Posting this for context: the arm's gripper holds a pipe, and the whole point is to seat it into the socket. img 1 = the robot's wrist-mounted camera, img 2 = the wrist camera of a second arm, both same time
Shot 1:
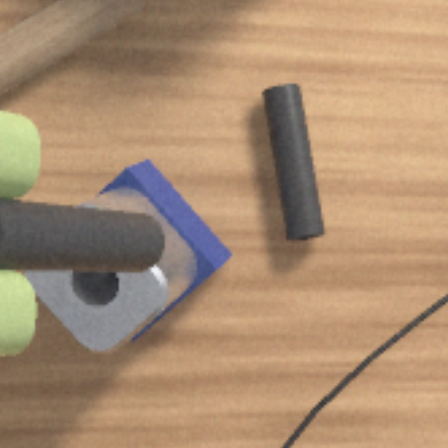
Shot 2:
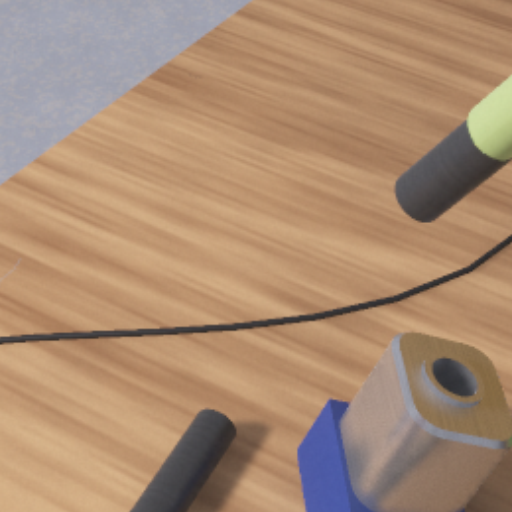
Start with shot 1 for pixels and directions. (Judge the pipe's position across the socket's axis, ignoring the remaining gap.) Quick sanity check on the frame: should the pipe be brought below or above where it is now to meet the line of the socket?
Below

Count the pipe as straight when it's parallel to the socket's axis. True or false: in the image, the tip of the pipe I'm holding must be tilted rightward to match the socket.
False

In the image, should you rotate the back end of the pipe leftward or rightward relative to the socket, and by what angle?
Rightward, 17°

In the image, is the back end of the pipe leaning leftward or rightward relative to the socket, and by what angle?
Leftward, 17°

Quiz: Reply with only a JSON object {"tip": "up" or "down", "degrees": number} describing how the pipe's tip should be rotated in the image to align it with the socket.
{"tip": "up", "degrees": 12}

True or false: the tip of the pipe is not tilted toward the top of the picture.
True

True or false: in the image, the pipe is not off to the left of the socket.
True

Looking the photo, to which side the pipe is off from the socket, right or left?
Right

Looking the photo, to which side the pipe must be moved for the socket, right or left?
Left
